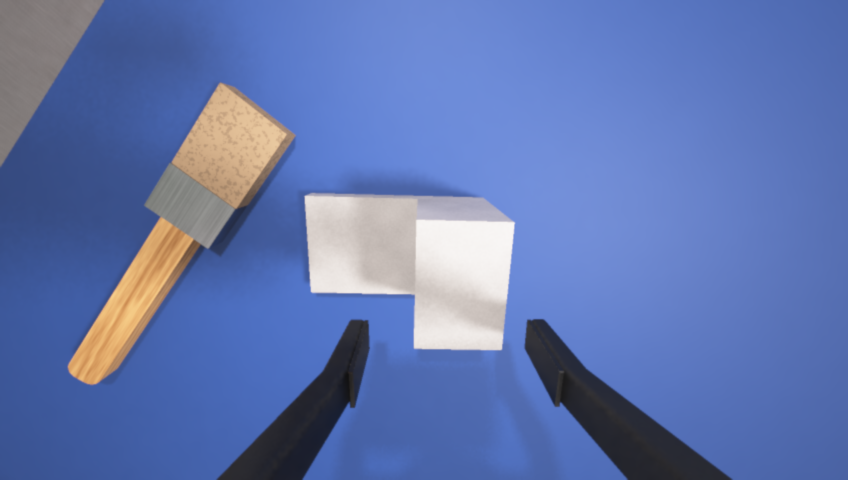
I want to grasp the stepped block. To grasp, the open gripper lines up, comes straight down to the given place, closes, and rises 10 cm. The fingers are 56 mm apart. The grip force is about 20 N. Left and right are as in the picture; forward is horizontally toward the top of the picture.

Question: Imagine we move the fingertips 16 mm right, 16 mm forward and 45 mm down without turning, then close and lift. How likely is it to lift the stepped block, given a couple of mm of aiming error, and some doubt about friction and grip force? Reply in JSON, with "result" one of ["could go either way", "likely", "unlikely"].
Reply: {"result": "could go either way"}

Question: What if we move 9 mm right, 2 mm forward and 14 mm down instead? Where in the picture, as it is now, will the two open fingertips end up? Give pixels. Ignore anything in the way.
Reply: (396, 311) and (537, 311)

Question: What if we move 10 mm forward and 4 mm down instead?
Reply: (369, 304) and (524, 304)

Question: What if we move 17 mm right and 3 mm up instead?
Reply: (415, 337) and (574, 336)

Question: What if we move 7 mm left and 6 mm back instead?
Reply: (350, 348) and (504, 347)
